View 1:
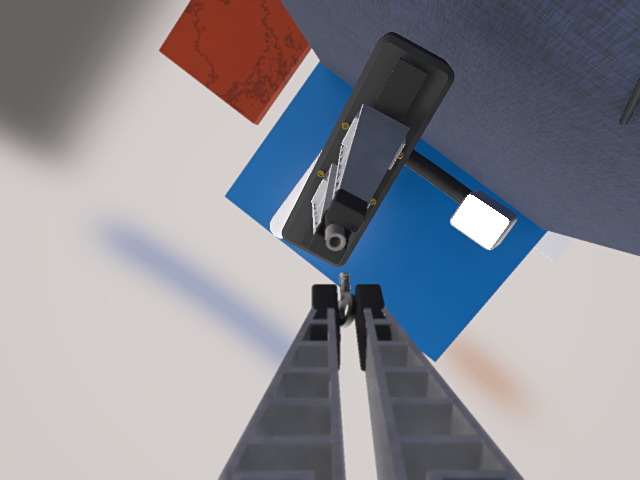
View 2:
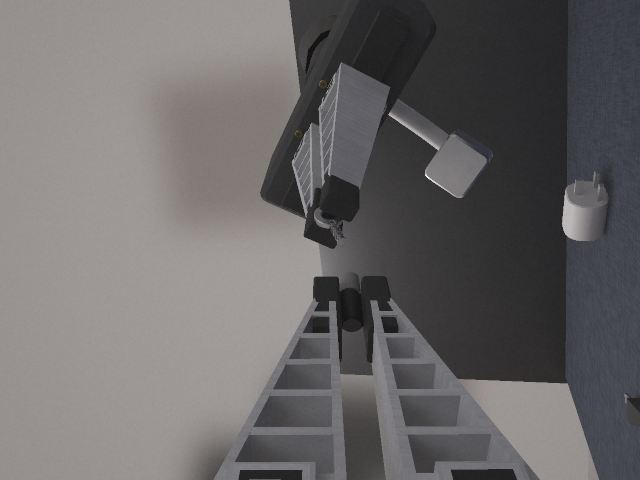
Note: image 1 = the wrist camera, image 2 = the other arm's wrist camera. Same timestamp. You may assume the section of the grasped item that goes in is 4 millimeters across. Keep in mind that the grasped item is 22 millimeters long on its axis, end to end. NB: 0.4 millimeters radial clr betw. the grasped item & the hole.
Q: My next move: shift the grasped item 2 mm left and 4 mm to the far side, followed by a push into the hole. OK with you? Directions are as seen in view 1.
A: No. That move goes the wrong way. Tilt the grasped item's rear end 21° to the near side, pivoting on its leading end. Shift the grasped item 2 mm left and 4 mm to the near side. Then push it straight in.
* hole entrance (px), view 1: [335, 242]
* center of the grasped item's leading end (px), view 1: [344, 275]
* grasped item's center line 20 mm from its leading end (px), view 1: [346, 320]
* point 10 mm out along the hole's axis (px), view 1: [336, 254]
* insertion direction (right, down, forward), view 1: [-0.01, -0.48, 0.88]
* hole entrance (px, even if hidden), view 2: [348, 279]
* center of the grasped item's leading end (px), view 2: [341, 241]
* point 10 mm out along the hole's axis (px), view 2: [347, 263]
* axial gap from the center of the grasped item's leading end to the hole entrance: 19 mm
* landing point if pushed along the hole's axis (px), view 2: [343, 271]
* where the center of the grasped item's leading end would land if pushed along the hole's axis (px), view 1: [342, 250]
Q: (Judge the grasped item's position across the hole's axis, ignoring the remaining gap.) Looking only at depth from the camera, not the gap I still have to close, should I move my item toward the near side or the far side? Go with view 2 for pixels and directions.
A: Toward the far side.
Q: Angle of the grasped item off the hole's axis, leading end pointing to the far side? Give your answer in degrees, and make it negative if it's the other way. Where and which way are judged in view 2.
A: 11
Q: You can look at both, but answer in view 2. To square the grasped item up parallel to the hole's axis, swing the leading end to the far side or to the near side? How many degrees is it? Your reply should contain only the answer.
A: near side, 11°
